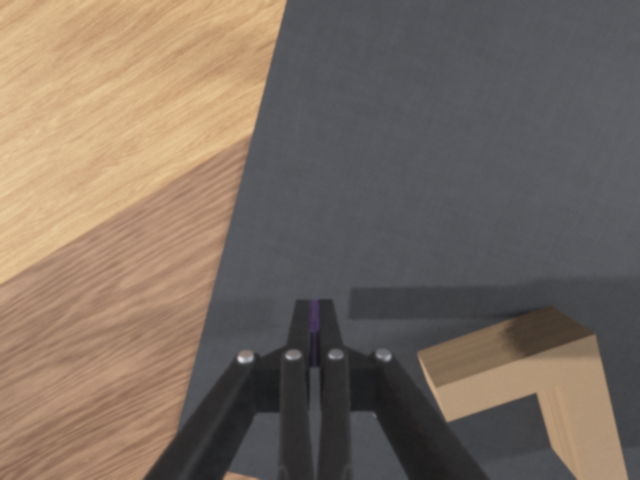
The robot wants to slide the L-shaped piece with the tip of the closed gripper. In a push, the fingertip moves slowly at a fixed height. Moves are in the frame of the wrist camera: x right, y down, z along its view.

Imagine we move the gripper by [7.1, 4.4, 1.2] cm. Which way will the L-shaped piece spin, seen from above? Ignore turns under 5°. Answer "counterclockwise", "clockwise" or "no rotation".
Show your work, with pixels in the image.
The push goes from [314, 315] to [462, 403].
In the image, it goes mostly right.
The center of mass is at [537, 386]. Projected to the push's height, it's at [534, 382].
The push's line passes below the center of mass.
Pushing right, below the center of mass, turns it counterclockwise.
Answer: counterclockwise

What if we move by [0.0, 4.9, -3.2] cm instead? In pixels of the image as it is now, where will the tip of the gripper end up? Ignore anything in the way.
[313, 468]

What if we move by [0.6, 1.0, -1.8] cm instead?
[329, 349]

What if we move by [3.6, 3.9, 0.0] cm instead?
[395, 403]

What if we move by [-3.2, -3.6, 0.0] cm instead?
[242, 234]
